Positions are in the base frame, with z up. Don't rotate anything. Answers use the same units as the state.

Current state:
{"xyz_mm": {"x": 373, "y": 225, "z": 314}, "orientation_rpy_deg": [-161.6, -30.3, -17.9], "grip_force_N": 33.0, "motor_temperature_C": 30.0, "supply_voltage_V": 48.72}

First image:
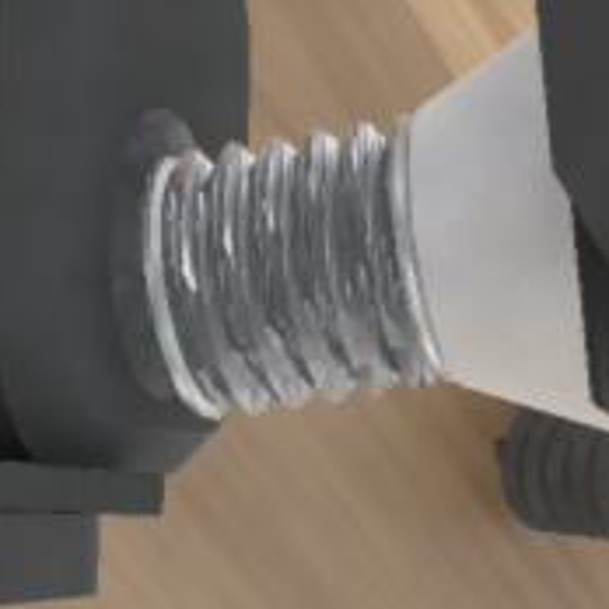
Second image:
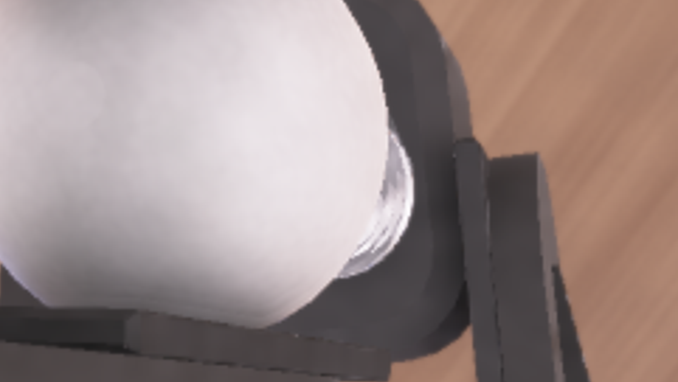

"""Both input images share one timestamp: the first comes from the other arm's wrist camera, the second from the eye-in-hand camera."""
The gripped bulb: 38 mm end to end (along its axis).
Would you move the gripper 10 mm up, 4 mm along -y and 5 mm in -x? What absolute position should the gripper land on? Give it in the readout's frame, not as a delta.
{"x": 368, "y": 221, "z": 324}
